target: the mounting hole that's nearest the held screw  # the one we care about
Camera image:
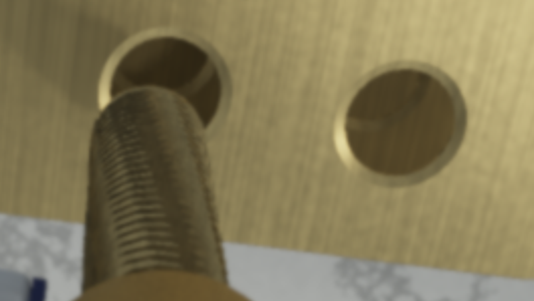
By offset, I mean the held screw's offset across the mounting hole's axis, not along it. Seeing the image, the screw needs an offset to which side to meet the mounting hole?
The right
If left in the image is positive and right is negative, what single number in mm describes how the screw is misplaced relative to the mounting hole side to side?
+3.8 mm
